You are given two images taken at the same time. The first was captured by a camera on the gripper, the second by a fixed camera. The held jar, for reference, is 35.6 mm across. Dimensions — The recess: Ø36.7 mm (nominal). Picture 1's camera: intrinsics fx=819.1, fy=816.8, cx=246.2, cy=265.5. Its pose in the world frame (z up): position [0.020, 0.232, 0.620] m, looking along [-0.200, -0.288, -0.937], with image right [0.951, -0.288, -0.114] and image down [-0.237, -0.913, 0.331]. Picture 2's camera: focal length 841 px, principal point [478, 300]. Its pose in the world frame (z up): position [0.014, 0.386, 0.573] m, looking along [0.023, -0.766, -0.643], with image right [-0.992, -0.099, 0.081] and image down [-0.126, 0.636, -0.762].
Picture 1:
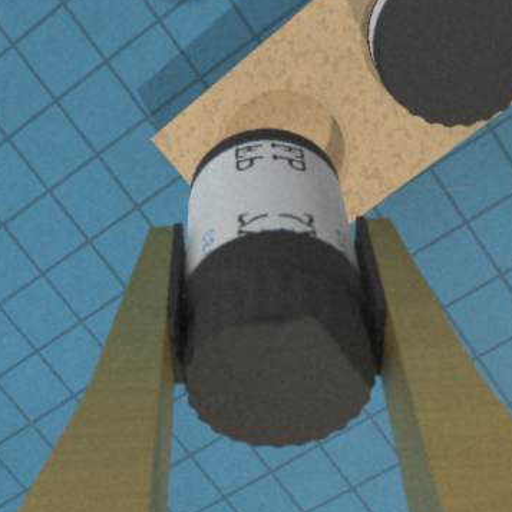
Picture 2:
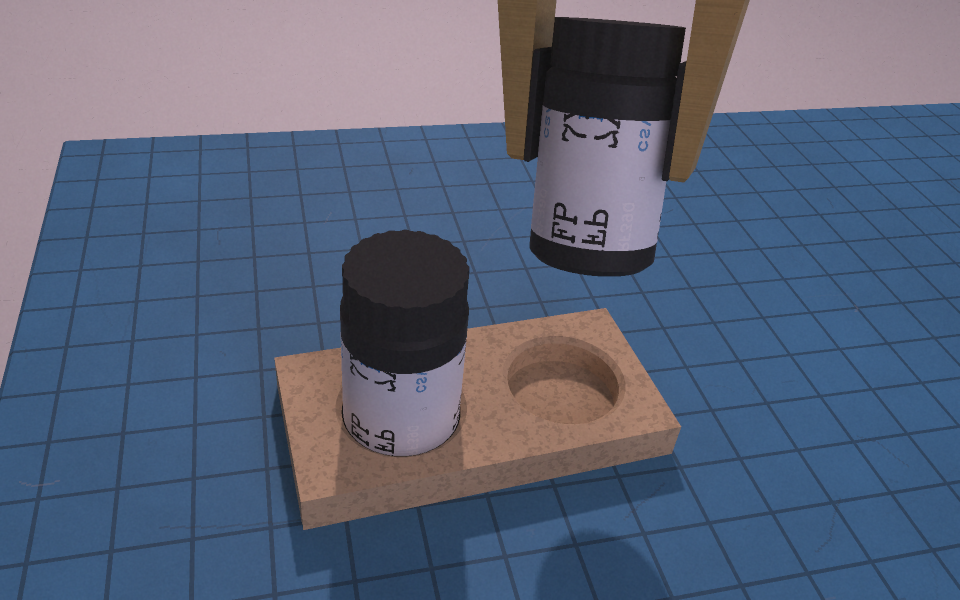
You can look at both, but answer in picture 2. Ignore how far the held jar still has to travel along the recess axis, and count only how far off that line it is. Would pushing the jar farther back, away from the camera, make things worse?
No

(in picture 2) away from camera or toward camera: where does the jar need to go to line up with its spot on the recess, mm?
away from camera, 1 mm

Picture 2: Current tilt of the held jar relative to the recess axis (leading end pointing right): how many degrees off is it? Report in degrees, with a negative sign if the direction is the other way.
5

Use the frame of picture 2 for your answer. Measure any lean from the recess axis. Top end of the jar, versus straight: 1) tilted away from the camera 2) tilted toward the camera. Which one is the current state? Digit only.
1

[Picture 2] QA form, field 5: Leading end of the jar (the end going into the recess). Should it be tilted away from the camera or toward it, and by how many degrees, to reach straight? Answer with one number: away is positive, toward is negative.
19°
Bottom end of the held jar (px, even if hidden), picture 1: [264, 190]
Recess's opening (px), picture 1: [282, 153]
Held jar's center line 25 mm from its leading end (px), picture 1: [269, 252]
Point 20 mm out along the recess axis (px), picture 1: [277, 167]
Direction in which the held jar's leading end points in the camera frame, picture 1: [-0.03, -0.61, 0.79]
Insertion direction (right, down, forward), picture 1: [0.11, -0.33, 0.94]
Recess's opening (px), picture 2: [564, 377]
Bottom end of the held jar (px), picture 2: [590, 258]
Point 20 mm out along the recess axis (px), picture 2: [573, 332]
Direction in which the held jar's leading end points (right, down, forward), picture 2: [-0.07, 0.93, 0.35]
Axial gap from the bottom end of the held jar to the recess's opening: 50 mm
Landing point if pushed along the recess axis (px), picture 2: [564, 380]
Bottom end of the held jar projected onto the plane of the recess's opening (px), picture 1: [280, 149]

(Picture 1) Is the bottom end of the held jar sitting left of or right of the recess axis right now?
Left

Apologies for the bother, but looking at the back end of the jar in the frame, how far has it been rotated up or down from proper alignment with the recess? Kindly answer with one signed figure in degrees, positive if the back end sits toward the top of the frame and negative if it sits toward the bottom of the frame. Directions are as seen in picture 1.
-18°

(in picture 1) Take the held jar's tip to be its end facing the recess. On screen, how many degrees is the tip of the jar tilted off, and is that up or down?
18°, up
